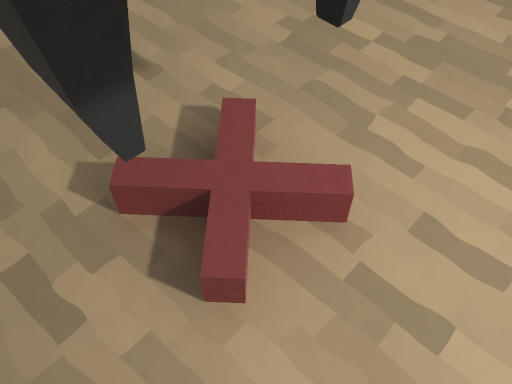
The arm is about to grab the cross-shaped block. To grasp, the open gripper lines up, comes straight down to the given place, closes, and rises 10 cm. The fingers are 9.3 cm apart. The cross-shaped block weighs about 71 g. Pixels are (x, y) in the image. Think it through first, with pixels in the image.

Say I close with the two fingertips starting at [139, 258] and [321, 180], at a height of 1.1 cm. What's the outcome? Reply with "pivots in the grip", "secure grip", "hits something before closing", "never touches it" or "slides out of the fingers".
Way in: a finger hits the cross-shaped block at [322, 164].
Answer: hits something before closing
